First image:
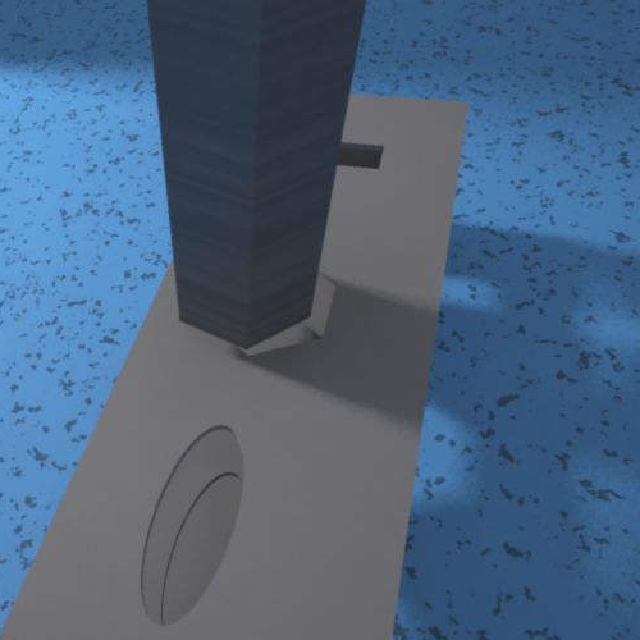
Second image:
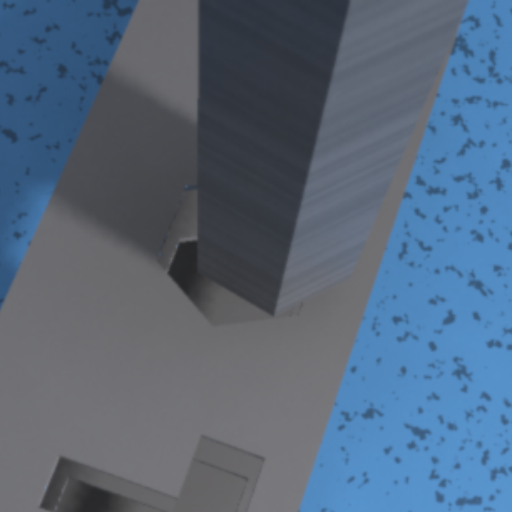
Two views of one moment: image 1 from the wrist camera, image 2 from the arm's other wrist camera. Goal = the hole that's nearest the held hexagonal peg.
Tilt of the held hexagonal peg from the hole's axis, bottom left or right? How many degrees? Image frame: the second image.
5° right
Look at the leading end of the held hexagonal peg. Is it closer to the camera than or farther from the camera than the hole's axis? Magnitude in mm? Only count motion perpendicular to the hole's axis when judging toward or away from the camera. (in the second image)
3 mm farther
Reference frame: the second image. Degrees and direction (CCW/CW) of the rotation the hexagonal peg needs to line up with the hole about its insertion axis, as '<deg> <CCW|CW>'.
18 CW
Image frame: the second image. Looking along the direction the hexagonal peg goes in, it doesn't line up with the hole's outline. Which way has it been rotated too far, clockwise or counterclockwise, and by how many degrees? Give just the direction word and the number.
counterclockwise 18
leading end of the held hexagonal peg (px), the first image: [242, 290]
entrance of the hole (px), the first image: [267, 298]
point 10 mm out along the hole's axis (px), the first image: [266, 270]
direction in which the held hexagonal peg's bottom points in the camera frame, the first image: [0.06, 0.57, 0.82]
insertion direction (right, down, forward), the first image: [0.14, 0.59, 0.80]
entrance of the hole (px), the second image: [241, 250]
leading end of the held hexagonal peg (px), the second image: [274, 234]
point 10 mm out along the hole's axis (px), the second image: [248, 227]
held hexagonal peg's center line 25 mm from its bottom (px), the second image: [288, 164]
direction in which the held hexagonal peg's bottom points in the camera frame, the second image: [-0.06, 0.22, 0.97]
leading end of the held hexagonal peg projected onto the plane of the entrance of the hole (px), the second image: [270, 246]
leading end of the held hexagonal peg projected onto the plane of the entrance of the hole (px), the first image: [244, 304]
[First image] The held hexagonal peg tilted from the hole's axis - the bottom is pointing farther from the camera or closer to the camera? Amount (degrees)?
1° farther
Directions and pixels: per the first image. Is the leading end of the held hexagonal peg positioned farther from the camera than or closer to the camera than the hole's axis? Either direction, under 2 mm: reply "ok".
ok
